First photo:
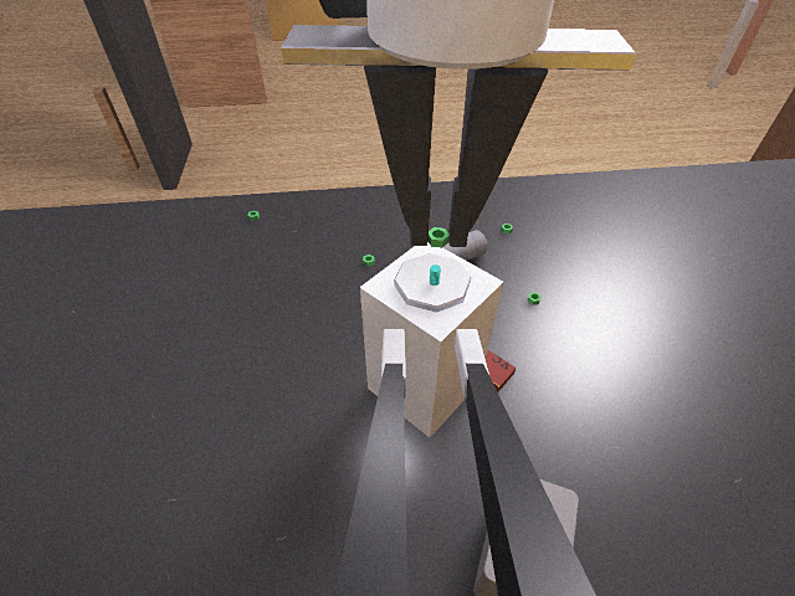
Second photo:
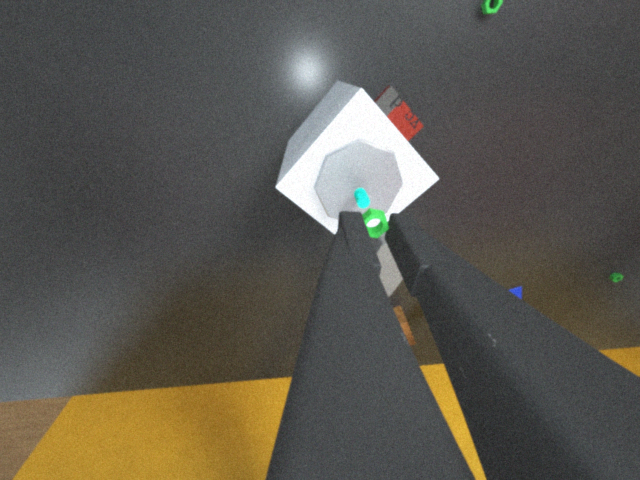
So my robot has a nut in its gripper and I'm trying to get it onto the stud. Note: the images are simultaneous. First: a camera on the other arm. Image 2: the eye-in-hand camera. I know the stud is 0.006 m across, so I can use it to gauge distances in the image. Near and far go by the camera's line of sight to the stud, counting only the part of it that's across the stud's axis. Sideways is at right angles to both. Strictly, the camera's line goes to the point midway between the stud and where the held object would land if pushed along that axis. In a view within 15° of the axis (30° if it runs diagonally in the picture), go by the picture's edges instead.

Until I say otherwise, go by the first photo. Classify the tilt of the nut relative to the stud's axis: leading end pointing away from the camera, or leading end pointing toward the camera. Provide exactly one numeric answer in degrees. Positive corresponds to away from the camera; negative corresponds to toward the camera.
0
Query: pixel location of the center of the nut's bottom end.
(437, 241)
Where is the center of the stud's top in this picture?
(435, 268)
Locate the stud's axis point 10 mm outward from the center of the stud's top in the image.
(436, 253)
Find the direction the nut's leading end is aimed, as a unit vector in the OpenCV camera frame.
[0.00, 0.68, 0.73]
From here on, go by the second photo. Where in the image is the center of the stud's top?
(363, 202)
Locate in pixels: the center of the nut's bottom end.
(372, 219)
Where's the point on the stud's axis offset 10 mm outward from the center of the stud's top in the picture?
(368, 212)
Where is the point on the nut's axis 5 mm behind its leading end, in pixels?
(374, 226)
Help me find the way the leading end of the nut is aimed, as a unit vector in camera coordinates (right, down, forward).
[-0.03, -0.55, 0.83]
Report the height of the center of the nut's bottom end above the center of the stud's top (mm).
17 mm
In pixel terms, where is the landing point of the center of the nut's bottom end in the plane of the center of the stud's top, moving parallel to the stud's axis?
(364, 201)
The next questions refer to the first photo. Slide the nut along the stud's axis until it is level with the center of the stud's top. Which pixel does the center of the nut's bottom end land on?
(435, 267)
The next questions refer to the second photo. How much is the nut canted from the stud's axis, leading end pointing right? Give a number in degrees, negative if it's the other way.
0
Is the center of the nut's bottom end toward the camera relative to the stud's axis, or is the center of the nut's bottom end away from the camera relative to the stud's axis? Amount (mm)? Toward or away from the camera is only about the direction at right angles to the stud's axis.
Toward, 1 mm
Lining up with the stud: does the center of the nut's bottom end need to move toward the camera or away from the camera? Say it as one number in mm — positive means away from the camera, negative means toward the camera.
+1
